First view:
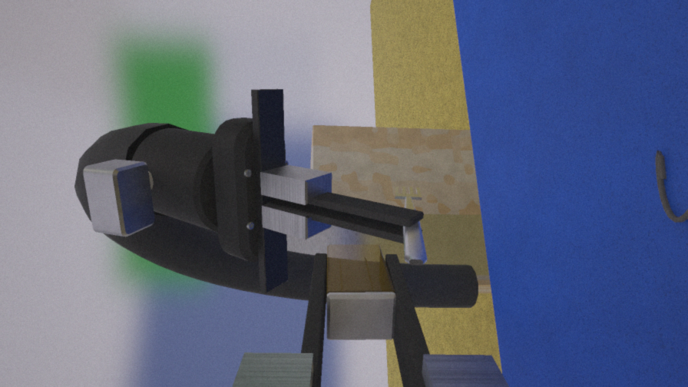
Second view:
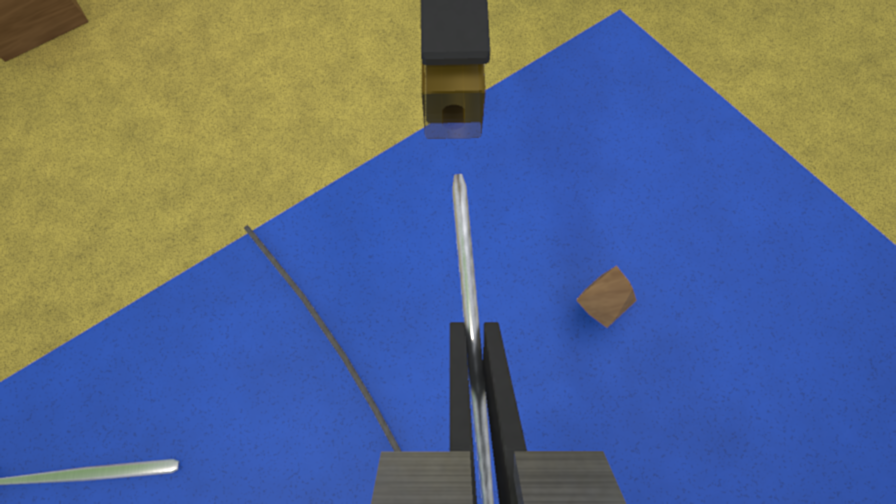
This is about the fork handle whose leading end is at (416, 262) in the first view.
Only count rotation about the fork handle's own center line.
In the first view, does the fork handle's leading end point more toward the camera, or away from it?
toward

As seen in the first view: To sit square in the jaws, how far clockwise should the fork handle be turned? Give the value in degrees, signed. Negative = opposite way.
0.5
